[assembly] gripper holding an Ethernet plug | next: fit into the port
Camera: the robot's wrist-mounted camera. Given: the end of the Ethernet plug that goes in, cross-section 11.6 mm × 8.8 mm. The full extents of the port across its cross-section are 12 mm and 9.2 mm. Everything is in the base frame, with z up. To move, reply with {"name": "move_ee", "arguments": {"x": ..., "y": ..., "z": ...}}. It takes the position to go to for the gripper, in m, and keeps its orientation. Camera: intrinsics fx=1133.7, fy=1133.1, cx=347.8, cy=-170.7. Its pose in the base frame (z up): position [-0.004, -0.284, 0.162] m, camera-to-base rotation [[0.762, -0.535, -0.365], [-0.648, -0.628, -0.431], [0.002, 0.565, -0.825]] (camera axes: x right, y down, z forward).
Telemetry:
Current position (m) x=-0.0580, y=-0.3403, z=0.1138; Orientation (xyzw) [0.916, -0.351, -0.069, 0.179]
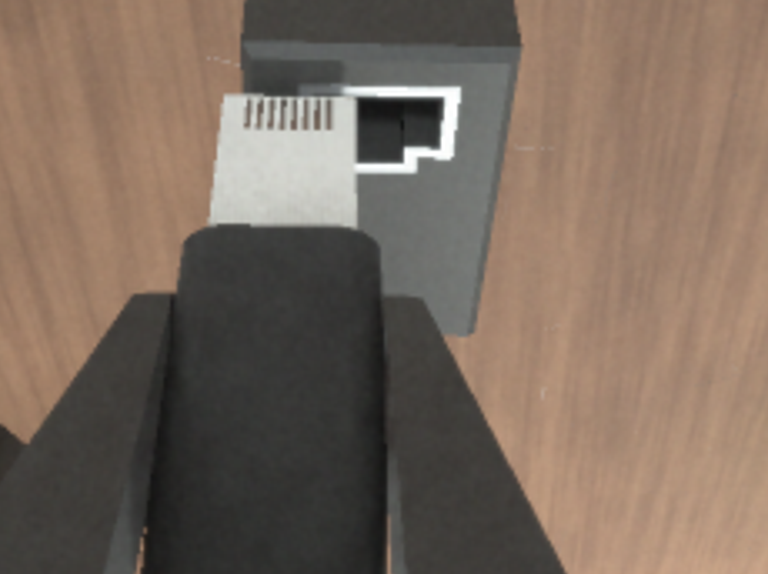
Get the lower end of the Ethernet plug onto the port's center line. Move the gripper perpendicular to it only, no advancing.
{"name": "move_ee", "arguments": {"x": -0.0529, "y": -0.3465, "z": 0.1138}}
